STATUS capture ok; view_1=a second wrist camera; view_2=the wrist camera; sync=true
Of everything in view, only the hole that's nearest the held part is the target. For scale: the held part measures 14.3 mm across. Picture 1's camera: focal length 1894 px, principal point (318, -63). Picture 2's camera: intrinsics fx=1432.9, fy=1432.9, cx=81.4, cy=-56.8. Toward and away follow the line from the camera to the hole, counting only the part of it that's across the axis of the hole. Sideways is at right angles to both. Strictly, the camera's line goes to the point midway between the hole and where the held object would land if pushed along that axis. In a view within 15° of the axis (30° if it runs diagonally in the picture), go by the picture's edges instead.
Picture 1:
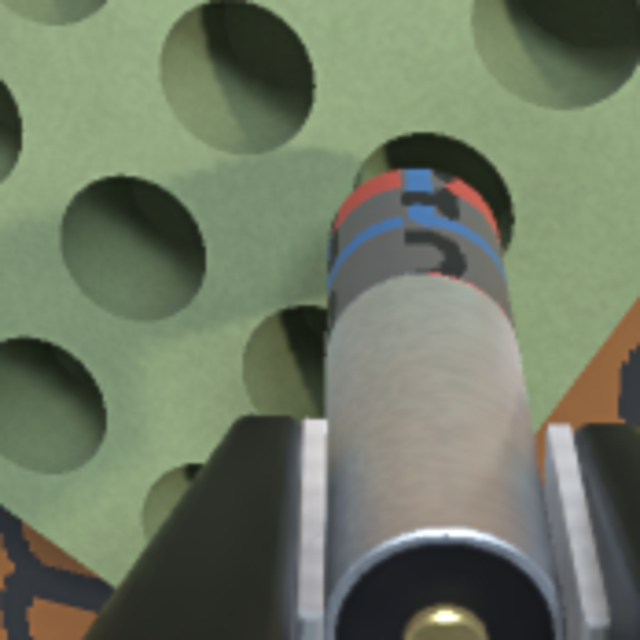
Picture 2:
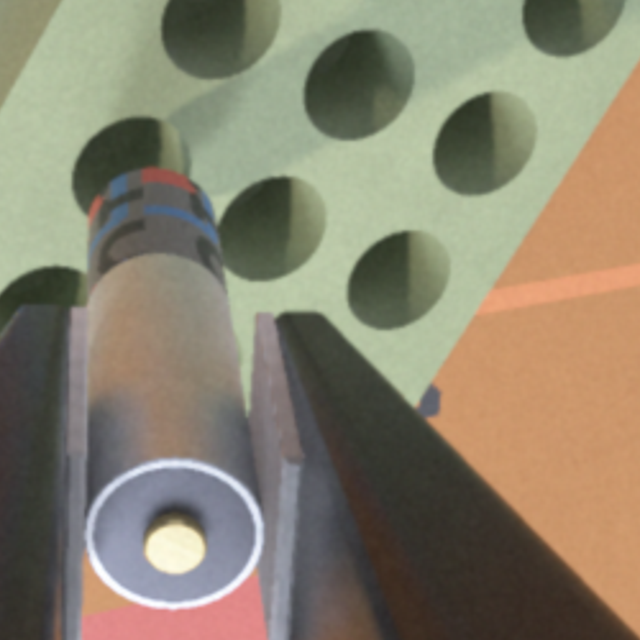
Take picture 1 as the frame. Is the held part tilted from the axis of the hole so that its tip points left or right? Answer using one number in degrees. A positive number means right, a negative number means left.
-16
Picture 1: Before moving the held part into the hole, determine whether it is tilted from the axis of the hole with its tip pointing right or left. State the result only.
Left
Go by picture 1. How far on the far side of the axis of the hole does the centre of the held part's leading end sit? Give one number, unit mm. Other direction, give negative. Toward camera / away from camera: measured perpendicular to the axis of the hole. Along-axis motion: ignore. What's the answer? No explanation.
-1
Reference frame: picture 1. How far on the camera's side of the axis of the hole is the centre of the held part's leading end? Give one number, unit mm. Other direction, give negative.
1
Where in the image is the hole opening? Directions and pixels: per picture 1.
(431, 211)
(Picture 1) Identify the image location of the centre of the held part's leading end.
(413, 244)
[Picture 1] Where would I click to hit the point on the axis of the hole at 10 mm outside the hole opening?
(403, 257)
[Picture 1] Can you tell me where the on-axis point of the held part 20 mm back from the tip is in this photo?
(423, 369)
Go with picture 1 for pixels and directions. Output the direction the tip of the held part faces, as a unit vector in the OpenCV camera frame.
[0.01, -0.30, 0.95]
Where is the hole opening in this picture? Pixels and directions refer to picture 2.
(132, 173)
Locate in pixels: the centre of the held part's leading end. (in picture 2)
(151, 224)
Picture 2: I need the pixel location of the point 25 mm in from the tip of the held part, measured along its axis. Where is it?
(161, 353)
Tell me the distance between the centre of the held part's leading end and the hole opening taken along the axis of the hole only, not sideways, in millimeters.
10
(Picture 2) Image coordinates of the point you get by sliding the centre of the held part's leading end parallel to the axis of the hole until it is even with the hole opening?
(126, 182)
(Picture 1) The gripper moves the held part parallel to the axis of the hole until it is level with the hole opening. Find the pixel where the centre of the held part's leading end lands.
(440, 200)
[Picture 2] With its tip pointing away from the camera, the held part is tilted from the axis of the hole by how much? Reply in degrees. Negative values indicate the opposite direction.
10
